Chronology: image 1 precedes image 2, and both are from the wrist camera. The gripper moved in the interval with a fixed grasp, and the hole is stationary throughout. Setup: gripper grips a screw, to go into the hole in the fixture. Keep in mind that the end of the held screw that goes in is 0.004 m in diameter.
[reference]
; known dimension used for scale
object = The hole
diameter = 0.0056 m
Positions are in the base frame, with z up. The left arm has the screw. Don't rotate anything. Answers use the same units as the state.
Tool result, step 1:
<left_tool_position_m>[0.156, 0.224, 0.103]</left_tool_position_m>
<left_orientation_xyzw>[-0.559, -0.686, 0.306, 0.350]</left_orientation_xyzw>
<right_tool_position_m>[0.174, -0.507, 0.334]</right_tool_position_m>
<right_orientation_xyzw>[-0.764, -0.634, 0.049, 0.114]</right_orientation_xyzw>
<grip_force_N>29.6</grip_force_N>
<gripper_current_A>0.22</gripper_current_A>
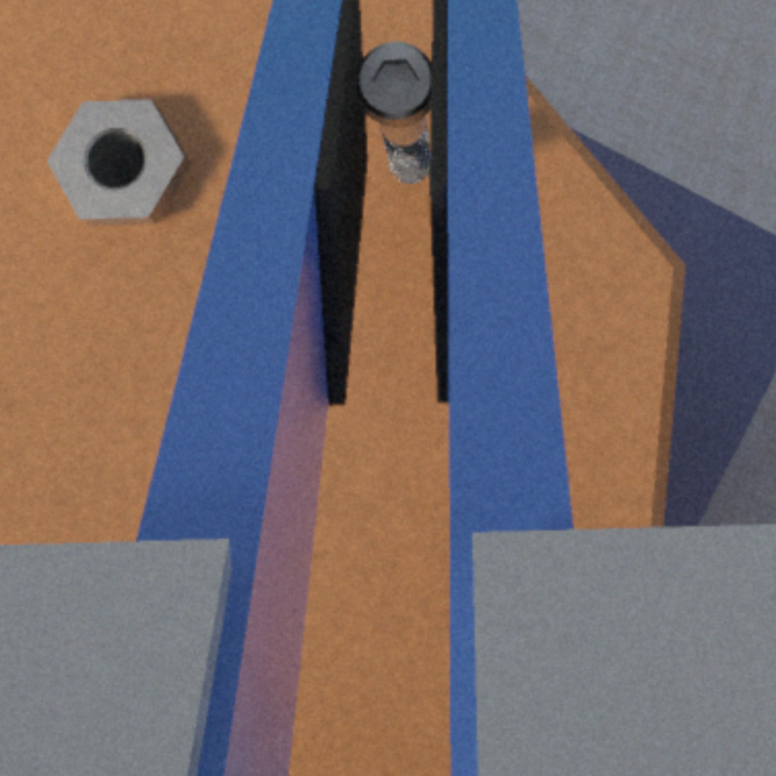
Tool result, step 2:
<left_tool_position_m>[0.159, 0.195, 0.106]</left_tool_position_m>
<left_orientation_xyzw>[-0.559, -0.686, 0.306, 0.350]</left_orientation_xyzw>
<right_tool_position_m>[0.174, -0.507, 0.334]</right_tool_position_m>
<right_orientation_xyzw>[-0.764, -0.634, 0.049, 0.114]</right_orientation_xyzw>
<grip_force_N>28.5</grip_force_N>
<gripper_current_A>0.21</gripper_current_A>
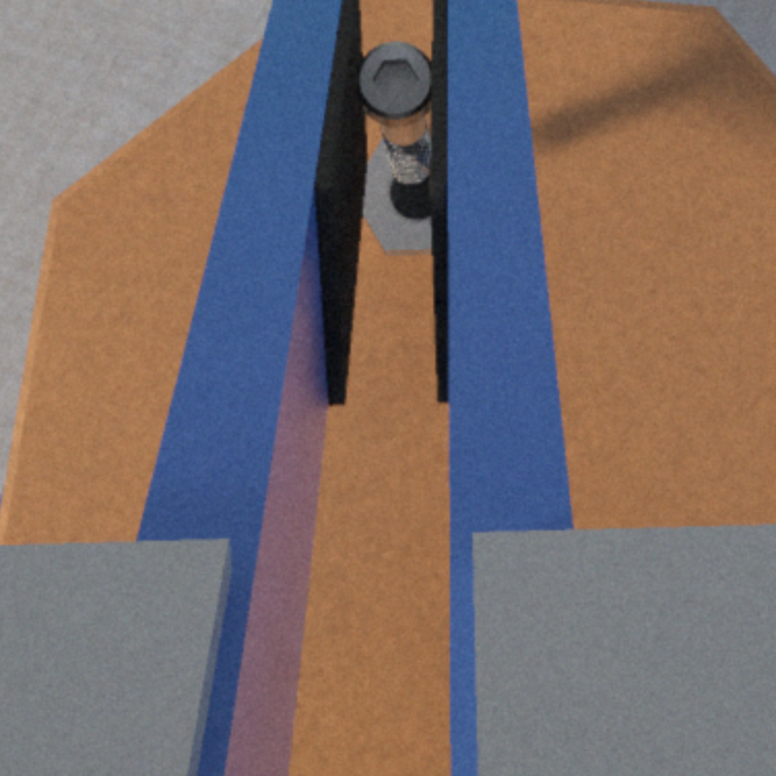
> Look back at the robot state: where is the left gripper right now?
[0.159, 0.195, 0.106]

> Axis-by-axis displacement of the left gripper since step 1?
[0.003, -0.029, 0.003]
